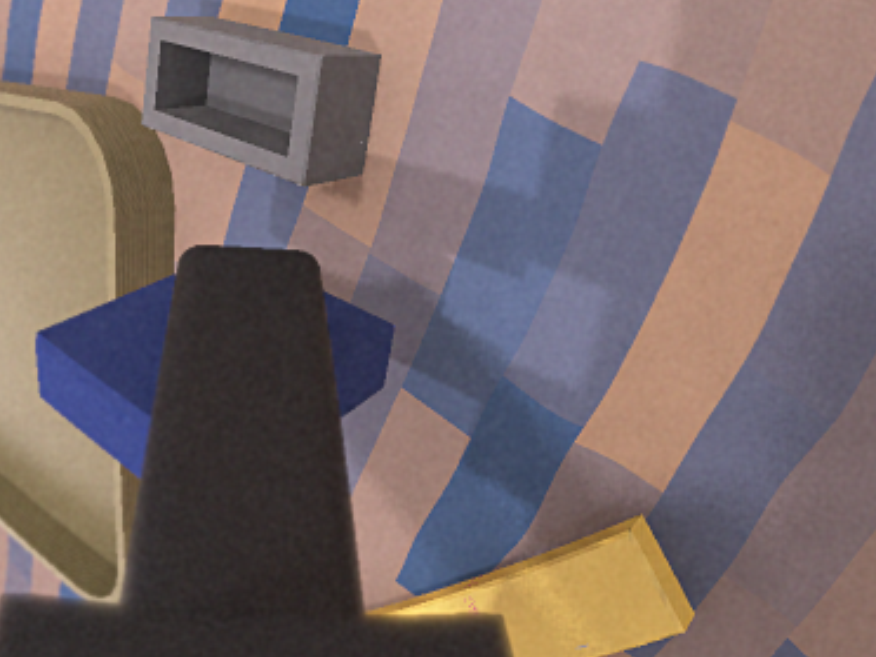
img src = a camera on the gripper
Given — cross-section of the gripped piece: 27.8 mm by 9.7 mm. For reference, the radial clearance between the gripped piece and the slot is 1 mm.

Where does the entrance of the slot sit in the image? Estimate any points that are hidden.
(219, 94)

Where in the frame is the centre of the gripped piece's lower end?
(311, 312)

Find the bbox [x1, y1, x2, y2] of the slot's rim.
[154, 39, 298, 157]

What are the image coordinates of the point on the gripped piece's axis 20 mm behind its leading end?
(207, 369)

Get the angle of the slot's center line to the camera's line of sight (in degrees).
46.4°

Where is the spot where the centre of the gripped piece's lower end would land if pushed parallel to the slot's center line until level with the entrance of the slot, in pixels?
(325, 306)

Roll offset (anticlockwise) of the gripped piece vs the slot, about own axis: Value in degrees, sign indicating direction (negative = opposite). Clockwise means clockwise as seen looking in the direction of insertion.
-1.7

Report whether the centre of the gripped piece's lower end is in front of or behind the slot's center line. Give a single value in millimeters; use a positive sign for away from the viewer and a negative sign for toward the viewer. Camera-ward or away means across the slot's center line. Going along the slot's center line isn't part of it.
-12

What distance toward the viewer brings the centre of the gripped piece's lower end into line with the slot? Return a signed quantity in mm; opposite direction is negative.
-12
